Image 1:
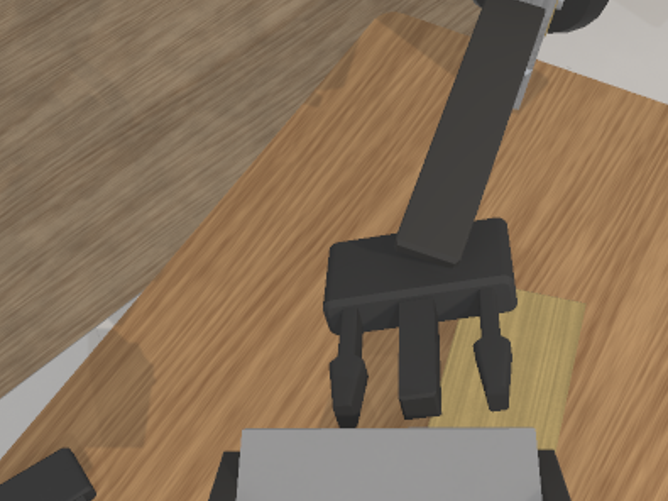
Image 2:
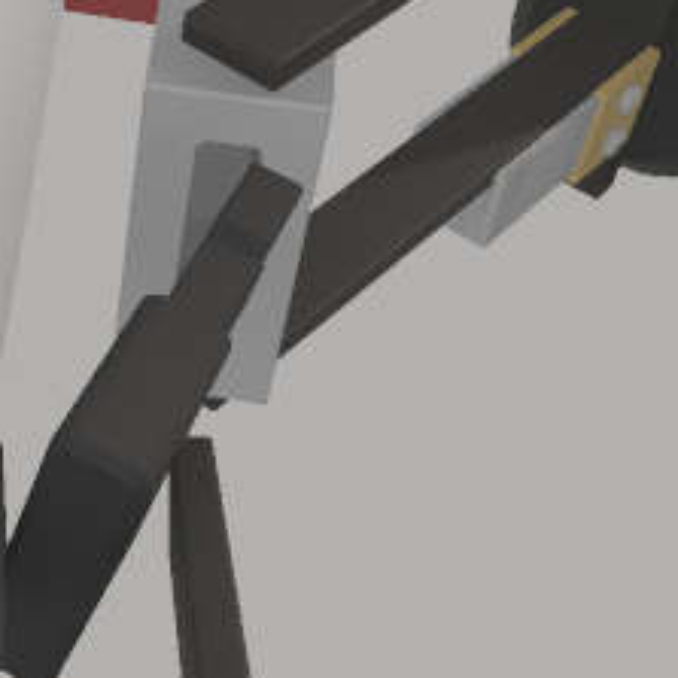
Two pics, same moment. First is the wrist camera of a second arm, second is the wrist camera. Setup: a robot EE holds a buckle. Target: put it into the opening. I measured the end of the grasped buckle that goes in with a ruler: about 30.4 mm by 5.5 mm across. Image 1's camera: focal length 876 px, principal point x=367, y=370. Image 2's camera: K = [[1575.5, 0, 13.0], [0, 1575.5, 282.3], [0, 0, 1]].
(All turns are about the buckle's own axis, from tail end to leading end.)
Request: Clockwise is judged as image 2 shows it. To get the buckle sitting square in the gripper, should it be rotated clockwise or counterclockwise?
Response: Counterclockwise

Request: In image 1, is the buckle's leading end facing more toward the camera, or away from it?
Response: Toward
